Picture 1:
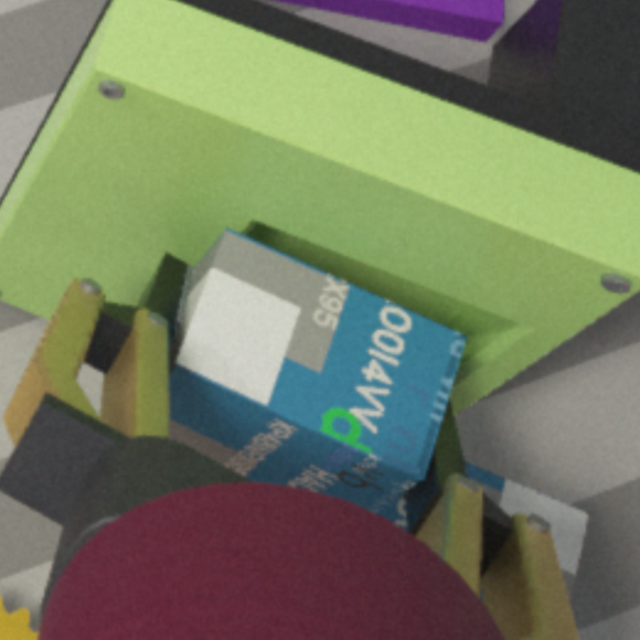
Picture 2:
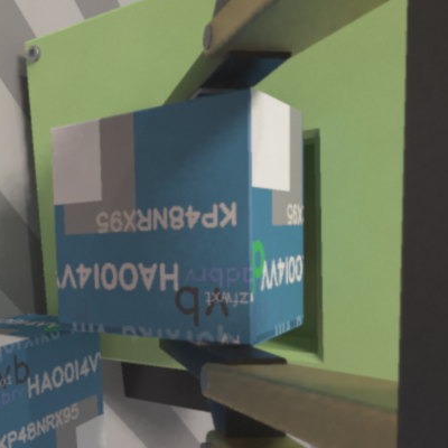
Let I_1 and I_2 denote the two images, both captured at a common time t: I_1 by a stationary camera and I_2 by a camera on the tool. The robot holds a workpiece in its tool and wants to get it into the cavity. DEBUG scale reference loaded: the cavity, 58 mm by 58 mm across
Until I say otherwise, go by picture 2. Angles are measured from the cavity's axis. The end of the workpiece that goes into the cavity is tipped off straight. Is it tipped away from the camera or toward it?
away

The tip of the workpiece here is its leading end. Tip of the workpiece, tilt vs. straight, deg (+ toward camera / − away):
-2°

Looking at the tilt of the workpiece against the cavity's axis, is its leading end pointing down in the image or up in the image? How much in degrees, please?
3 degrees down

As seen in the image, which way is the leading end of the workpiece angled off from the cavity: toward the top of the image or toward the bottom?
bottom

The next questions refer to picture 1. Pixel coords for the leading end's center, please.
(303, 322)

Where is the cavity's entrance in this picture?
(341, 318)

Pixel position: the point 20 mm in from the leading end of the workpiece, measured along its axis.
(277, 396)

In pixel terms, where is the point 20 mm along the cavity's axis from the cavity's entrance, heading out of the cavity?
(320, 395)

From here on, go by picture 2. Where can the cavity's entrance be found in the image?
(212, 251)

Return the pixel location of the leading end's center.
(205, 225)

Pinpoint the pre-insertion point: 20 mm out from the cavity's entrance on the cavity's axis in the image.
(178, 258)

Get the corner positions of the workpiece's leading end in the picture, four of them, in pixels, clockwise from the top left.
(123, 142), (303, 112), (303, 323), (128, 313)

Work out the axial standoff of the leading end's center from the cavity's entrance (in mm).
4.8

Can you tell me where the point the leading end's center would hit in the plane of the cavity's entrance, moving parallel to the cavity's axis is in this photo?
(212, 224)

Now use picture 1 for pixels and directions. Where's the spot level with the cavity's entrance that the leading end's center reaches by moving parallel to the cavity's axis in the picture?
(308, 303)

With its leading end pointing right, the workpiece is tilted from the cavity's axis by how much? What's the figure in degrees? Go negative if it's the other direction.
3

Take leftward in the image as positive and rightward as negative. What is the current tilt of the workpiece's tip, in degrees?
-3°

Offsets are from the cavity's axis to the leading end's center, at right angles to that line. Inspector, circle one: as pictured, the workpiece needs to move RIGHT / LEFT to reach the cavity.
Right

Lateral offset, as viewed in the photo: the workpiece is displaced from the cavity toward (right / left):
Left
